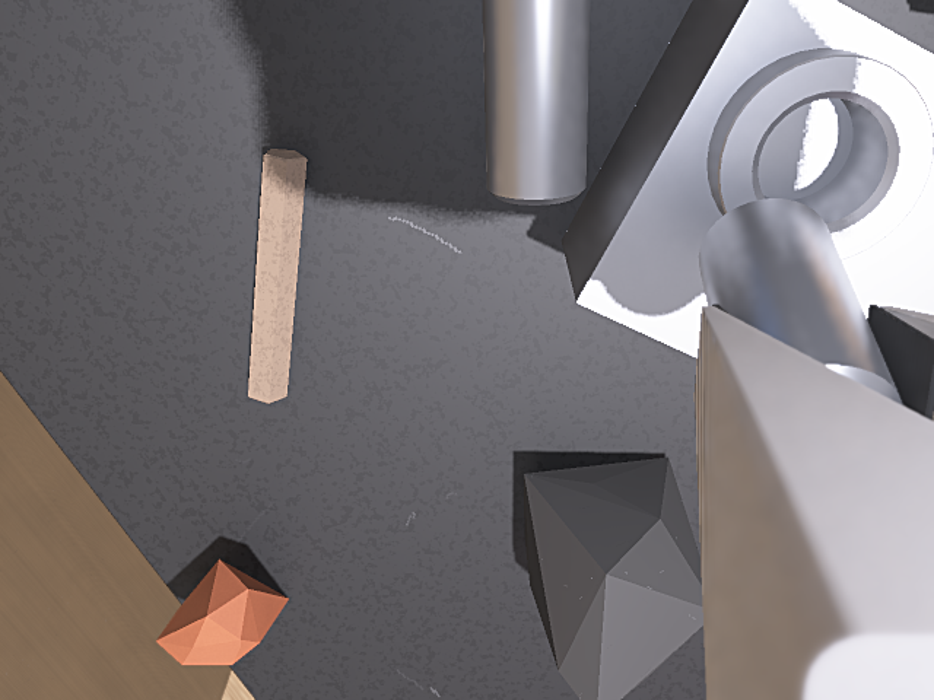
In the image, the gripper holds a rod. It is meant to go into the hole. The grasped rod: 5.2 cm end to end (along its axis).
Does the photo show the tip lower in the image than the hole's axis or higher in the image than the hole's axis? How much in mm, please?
14.2 mm lower
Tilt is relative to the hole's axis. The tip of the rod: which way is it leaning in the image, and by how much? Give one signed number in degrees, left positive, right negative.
-3°
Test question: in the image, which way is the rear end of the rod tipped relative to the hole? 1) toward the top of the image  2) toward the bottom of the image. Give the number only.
2
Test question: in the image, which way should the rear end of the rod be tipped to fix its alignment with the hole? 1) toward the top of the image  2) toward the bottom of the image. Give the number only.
1
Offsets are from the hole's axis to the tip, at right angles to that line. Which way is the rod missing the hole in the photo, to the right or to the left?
It's missing it to the left.
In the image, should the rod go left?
No
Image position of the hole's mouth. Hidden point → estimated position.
[825, 165]
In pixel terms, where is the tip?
[762, 248]
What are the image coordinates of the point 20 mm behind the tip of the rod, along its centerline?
[781, 309]
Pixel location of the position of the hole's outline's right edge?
[890, 165]
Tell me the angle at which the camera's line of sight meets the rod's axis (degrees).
36
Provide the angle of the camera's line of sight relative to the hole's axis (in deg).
24
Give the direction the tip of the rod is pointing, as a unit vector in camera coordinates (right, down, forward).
[0.07, -0.65, 0.76]
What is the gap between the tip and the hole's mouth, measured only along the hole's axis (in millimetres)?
10.0
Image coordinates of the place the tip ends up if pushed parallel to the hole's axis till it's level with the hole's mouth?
[748, 232]
